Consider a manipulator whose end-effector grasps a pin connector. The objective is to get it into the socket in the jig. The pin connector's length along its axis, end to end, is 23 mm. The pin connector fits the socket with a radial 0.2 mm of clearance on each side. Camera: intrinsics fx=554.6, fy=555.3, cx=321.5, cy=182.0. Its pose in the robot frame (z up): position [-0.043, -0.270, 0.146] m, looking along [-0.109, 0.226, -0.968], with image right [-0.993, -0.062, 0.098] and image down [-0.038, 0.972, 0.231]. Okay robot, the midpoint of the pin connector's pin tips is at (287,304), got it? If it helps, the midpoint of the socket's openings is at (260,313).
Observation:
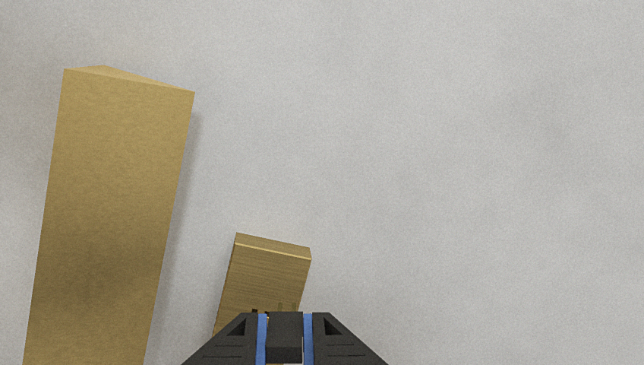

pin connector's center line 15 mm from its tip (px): (285,334)
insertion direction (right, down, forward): [-0.10, -0.23, 0.97]
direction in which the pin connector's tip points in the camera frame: [-0.03, -0.25, 0.97]
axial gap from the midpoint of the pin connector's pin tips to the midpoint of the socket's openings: 6.8 mm
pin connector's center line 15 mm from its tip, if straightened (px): (289,333)
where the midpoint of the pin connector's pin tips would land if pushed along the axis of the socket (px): (286,293)

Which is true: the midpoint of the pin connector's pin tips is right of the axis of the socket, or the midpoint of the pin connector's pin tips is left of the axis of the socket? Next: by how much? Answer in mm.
right, 6.9 mm

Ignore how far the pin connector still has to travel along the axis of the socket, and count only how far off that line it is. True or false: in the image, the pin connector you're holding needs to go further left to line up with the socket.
True

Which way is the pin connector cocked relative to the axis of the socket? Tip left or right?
right

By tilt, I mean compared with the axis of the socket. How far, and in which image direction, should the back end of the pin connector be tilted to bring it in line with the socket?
4° to the right

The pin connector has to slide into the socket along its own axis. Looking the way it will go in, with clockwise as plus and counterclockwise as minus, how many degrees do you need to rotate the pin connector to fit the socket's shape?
+13°

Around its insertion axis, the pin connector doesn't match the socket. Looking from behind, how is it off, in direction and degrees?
Counter-clockwise by 13°

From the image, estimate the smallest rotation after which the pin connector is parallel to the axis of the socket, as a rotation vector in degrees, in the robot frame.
[1, -4, 0]

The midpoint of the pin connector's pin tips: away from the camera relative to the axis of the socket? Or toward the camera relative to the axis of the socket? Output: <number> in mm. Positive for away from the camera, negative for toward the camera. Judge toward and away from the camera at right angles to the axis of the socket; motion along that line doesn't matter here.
-5.5

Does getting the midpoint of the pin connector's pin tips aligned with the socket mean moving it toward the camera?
no

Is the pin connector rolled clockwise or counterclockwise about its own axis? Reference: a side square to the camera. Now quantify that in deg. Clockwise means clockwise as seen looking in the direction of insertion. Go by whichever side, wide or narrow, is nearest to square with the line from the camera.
counterclockwise, 3°

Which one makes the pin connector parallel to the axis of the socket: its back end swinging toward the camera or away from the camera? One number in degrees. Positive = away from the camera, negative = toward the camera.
-1

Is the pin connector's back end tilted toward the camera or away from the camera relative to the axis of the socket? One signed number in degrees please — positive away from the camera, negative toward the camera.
+1

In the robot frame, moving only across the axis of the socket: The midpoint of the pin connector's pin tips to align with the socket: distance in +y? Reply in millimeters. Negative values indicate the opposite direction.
+6.0

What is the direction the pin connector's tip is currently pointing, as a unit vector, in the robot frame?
[-0.07, -0.03, -1.00]
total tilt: 4°
